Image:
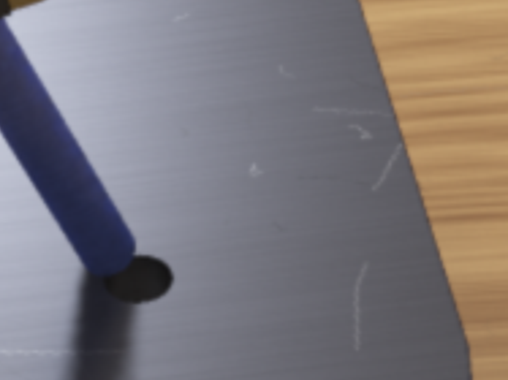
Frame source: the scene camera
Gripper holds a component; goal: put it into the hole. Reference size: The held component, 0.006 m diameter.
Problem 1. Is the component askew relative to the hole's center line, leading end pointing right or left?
right

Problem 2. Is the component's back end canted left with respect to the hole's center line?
yes

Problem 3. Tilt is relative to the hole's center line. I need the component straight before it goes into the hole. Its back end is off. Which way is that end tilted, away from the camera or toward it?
Toward the camera.

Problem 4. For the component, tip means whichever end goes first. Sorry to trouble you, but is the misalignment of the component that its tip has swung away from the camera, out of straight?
Yes

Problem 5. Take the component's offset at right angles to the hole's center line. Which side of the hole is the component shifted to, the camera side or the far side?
The far side, 2.9 mm.

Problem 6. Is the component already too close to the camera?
No
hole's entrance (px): (138, 278)
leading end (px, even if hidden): (109, 253)
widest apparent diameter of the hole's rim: 70 px
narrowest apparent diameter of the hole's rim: 49 px
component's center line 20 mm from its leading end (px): (48, 152)
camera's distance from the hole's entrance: 33.1 cm
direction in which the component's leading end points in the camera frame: [0.30, 0.51, 0.80]
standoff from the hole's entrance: 1.0 mm
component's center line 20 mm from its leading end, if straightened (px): (102, 107)
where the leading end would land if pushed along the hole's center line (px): (110, 260)
